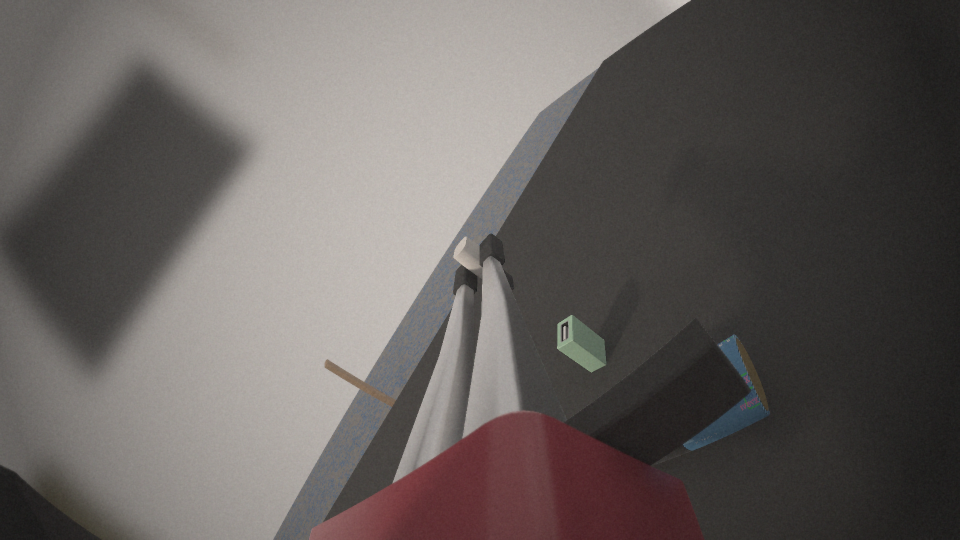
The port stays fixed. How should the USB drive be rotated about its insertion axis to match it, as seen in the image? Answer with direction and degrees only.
clockwise 14.7 degrees
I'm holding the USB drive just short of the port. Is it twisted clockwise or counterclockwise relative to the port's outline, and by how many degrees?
Counterclockwise, 14.7 degrees.
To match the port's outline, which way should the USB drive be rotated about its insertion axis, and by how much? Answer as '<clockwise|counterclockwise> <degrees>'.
clockwise 14.7
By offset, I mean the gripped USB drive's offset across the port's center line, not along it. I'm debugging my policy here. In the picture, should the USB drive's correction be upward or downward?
Downward
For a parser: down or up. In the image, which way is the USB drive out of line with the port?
up
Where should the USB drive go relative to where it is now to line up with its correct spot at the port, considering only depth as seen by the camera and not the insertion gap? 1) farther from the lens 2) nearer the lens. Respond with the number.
2
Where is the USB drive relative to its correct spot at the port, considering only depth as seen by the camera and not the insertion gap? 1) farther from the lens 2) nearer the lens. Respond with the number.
1
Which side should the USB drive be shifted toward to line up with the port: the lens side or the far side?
the lens side
